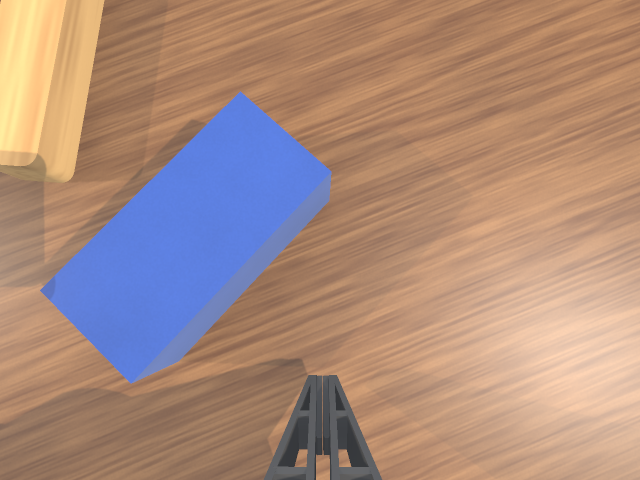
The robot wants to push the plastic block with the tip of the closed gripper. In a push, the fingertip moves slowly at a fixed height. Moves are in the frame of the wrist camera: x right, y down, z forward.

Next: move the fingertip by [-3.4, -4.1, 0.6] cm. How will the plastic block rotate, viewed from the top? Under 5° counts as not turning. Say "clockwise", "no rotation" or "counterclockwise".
no rotation

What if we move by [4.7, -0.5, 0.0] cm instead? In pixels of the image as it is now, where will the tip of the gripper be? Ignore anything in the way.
[468, 366]
